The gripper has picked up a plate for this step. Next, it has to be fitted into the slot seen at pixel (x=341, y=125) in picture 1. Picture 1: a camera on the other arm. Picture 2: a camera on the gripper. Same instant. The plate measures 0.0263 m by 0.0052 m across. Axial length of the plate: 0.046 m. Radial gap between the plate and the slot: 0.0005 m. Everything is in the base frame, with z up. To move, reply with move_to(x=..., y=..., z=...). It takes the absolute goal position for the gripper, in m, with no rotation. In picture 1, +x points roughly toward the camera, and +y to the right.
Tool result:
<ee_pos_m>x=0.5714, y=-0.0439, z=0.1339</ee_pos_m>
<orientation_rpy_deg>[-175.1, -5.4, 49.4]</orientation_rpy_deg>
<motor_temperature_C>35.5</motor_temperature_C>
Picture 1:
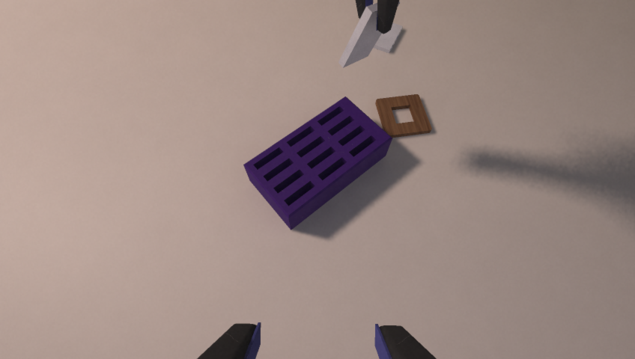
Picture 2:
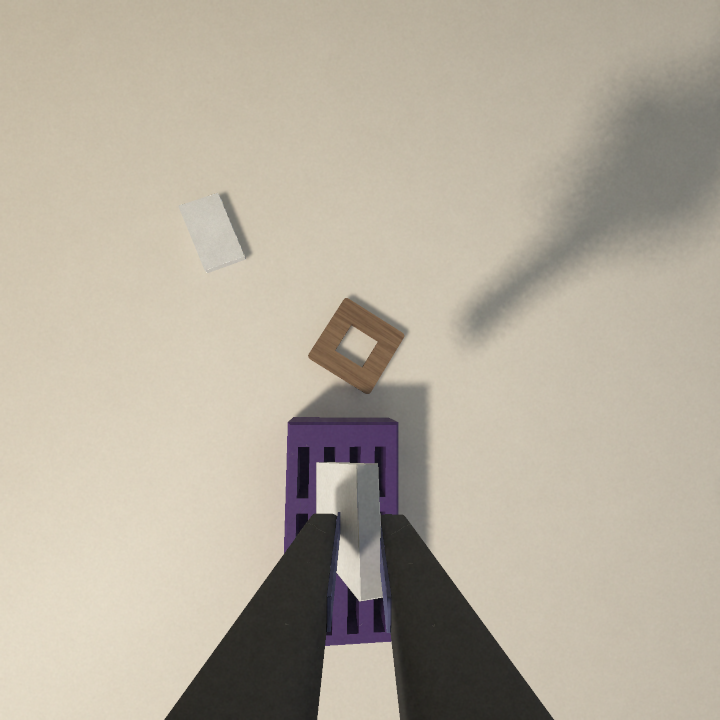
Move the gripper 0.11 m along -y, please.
move_to(x=0.5714, y=-0.1539, z=0.1339)
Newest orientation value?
[-175.1, -5.4, 49.4]
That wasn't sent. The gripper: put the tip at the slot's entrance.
move_to(x=0.5785, y=-0.0465, z=0.0635)
